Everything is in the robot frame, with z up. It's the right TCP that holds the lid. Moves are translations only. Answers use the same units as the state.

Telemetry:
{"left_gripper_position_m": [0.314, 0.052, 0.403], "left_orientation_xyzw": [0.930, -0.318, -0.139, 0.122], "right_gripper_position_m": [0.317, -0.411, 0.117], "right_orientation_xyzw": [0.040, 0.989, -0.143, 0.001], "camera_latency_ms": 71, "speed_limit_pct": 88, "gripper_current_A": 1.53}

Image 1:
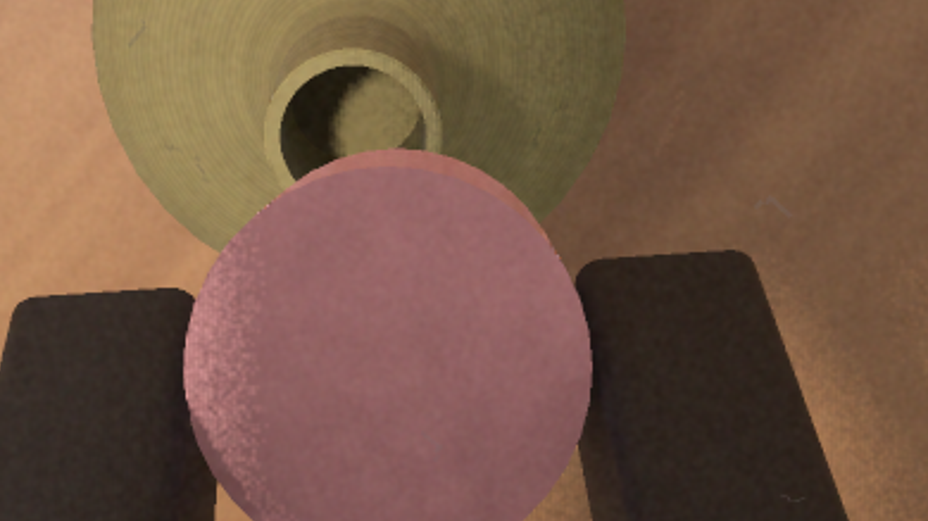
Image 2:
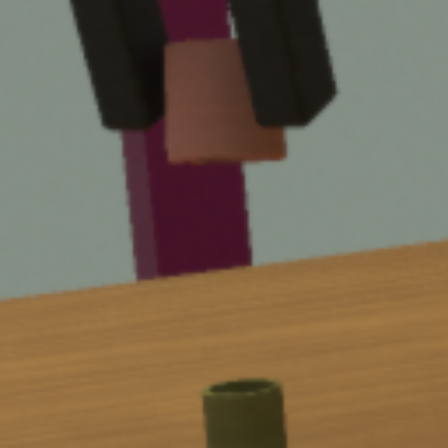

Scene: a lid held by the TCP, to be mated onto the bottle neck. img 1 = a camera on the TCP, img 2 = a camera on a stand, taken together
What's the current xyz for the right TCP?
[0.317, -0.411, 0.117]
